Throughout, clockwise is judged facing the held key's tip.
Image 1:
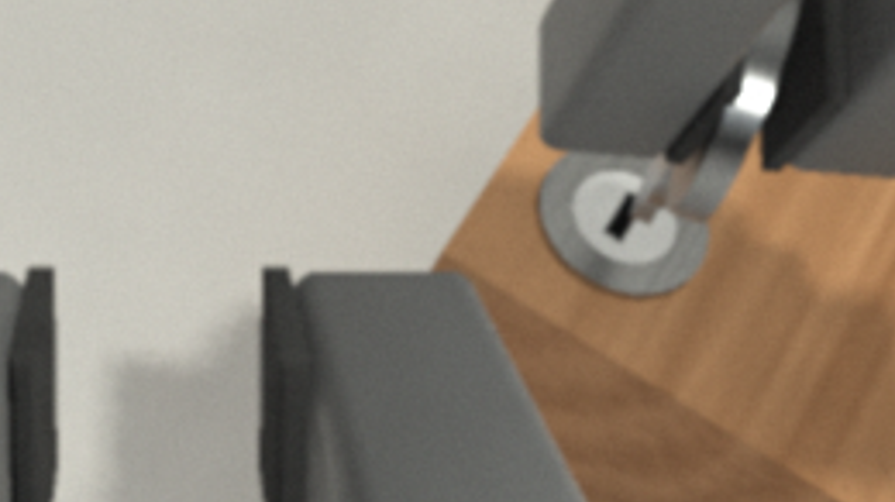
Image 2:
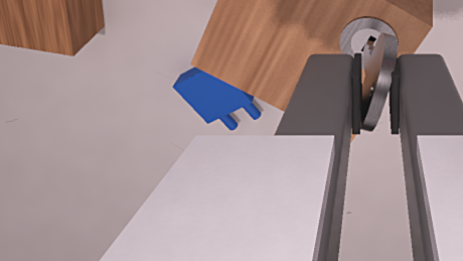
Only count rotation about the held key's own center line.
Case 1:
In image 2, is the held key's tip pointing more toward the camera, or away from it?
away

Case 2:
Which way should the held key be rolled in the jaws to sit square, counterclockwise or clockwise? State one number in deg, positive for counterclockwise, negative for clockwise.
-16

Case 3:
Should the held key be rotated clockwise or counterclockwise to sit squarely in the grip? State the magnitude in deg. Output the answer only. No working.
16° clockwise
